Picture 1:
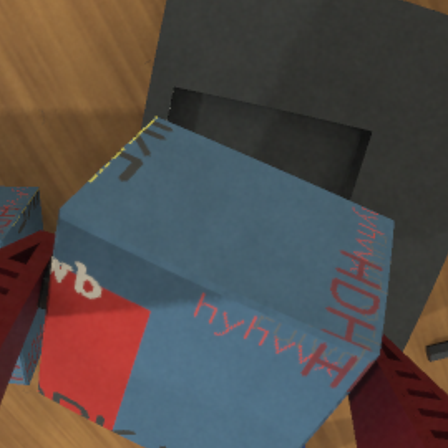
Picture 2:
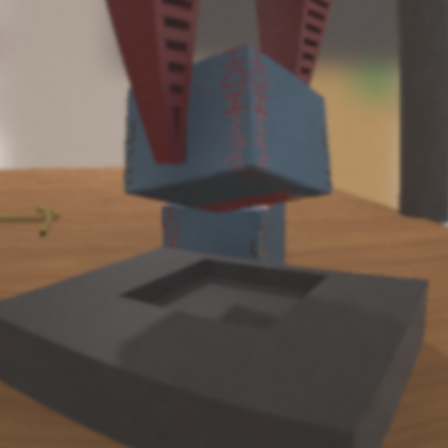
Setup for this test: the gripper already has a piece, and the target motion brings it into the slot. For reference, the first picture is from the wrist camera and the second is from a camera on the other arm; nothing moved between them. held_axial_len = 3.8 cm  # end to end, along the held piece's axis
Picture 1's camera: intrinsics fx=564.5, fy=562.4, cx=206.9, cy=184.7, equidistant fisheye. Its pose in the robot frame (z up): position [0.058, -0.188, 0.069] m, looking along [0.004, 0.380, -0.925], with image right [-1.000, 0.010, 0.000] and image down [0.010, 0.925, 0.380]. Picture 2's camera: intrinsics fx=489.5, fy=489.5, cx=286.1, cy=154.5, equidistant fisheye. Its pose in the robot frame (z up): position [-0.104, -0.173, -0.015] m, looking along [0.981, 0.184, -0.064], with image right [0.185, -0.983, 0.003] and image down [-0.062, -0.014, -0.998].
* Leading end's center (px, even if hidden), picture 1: [235, 258]
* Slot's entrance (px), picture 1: [251, 201]
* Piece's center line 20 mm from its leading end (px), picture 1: [206, 317]
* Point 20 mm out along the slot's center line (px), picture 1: [257, 235]
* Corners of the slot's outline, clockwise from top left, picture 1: [173, 86], [372, 131], [315, 298], [138, 266]
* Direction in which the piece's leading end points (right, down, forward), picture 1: [0.32, -0.48, 0.82]
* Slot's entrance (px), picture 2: [228, 286]
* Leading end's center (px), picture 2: [231, 195]
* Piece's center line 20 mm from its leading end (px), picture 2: [230, 138]
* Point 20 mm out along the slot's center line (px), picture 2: [227, 229]
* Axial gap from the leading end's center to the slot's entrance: 31 mm
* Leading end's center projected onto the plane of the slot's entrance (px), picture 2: [233, 281]
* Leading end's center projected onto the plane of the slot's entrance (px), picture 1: [230, 202]
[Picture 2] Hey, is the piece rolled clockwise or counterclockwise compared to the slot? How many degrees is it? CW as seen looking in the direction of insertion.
6 deg clockwise
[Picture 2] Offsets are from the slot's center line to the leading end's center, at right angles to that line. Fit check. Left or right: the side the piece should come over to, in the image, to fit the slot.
Left
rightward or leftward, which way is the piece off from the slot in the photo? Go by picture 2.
rightward
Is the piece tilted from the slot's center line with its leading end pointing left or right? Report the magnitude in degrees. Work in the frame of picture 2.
1 deg right
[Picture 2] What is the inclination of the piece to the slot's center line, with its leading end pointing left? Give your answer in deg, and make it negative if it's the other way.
-1
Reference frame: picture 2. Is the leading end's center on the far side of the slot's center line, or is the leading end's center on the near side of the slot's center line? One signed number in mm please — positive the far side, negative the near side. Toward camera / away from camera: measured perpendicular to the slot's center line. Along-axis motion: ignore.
5
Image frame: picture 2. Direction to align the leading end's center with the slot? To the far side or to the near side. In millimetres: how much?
5 mm to the near side
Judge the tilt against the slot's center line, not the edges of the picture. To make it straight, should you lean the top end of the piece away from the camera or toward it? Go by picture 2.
toward
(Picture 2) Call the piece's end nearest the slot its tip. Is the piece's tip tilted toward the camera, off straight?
Yes.
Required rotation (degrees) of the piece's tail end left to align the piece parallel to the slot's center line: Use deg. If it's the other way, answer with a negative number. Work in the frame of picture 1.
-20
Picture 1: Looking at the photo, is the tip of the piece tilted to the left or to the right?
To the right.
